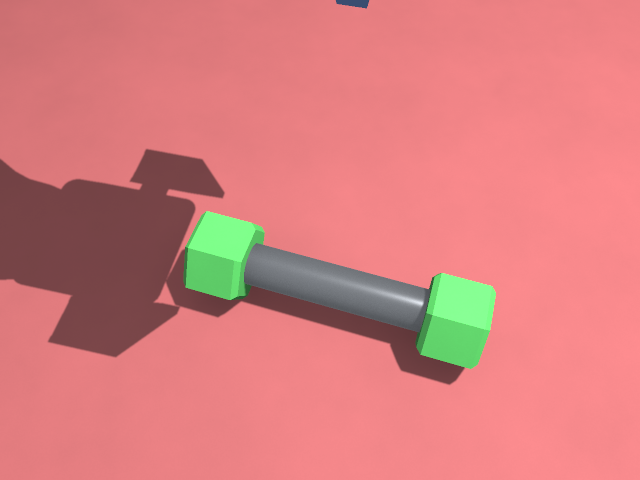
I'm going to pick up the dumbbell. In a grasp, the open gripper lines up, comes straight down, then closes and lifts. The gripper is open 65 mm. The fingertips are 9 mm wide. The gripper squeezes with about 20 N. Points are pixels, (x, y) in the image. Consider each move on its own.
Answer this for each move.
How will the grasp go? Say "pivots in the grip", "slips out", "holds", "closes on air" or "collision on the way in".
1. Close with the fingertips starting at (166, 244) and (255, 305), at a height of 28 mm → slips out
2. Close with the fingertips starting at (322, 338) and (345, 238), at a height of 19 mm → holds
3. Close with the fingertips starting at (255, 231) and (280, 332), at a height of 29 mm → collision on the way in
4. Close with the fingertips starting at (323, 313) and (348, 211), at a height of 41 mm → closes on air
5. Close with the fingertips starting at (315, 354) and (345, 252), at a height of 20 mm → holds
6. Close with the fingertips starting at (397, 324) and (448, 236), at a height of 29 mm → slips out
